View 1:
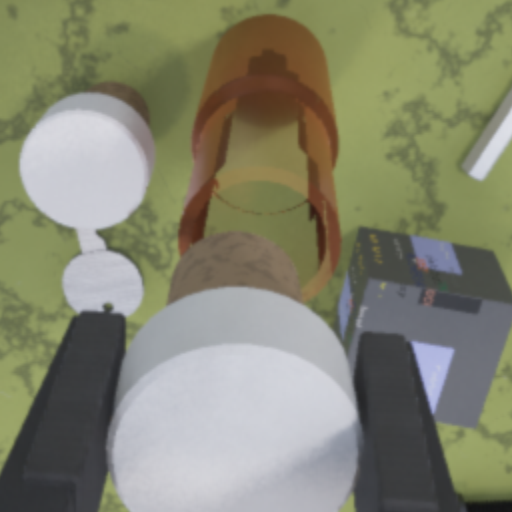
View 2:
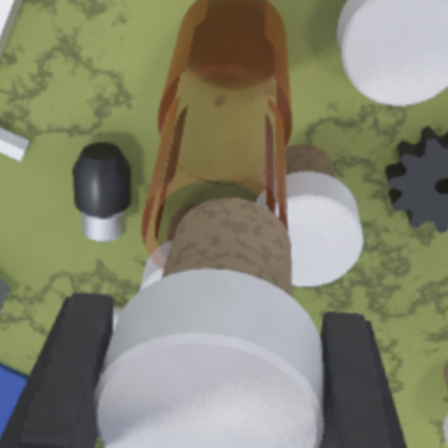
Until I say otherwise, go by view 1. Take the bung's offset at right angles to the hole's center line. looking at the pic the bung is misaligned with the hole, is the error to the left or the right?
to the left
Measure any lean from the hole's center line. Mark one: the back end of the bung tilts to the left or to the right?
right
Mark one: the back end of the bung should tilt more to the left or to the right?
left
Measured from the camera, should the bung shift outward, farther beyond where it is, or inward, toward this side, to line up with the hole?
Inward
